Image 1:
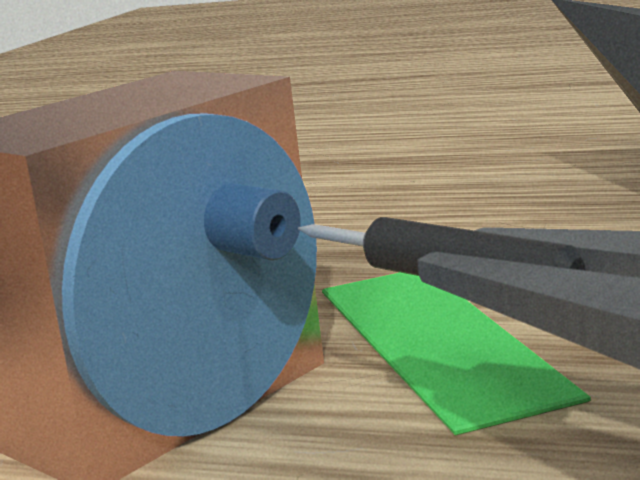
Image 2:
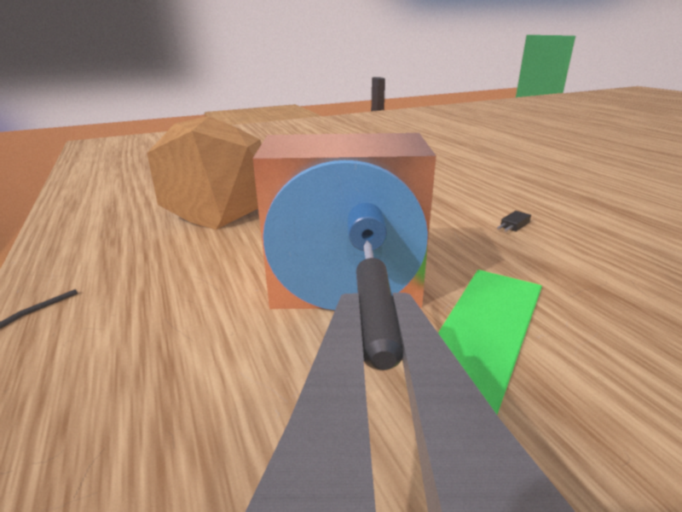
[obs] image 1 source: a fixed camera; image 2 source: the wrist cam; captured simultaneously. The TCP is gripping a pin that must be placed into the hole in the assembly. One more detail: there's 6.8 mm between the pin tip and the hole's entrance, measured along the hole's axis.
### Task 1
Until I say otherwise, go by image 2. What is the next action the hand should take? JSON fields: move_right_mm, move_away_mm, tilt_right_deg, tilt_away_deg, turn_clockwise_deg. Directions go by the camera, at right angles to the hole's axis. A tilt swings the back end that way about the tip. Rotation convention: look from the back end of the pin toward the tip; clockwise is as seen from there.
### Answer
{"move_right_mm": 0.6, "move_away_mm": 0.6, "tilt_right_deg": 0, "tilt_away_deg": 0, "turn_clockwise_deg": 0}
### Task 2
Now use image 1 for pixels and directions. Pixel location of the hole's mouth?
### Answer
x=277, y=225
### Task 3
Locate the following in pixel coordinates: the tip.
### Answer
x=298, y=228
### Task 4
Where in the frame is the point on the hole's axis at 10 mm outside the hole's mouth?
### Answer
x=312, y=231
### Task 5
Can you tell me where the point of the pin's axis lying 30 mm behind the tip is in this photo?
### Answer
x=412, y=248
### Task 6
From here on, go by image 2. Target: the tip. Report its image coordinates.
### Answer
x=367, y=241
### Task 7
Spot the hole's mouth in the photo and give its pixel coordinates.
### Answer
x=367, y=234
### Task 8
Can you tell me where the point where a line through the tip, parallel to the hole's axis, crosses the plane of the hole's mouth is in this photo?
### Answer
x=366, y=233
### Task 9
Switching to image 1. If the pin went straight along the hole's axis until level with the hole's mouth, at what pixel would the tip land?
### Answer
x=275, y=224
